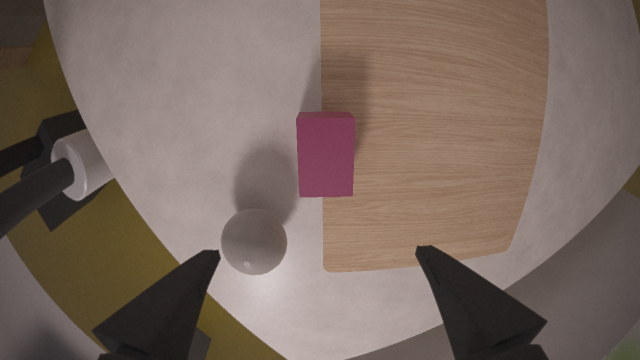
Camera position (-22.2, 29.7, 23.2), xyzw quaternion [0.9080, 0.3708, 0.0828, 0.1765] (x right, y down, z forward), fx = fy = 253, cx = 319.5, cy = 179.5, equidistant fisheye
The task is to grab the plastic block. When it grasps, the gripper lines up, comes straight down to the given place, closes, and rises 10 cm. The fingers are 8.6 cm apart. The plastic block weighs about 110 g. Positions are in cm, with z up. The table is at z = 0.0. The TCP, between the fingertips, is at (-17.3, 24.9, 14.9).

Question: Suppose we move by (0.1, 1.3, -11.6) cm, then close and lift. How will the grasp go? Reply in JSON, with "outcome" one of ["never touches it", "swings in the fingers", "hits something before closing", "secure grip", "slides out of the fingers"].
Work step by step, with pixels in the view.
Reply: Open fingertips: (275, 155) and (379, 154)
Their height above the table: 3.3 cm
Way in: clear.
The fingers overlap it by 0.8 cm from their tips.
Width at the pads: 4.4 cm
Once gripped, the pads press on it head-on.
Weight: about 110 g
Center of mass: (325, 152), 0.2 cm horizontally from the middle of where it's gripped
The pads can hold that.
Answer: {"outcome": "secure grip"}

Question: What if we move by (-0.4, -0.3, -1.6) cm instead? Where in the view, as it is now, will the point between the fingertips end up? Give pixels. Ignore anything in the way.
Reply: (306, 232)

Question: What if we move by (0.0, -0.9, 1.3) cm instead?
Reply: (302, 289)

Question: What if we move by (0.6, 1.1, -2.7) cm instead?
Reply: (340, 215)

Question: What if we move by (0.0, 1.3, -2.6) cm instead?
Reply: (336, 207)
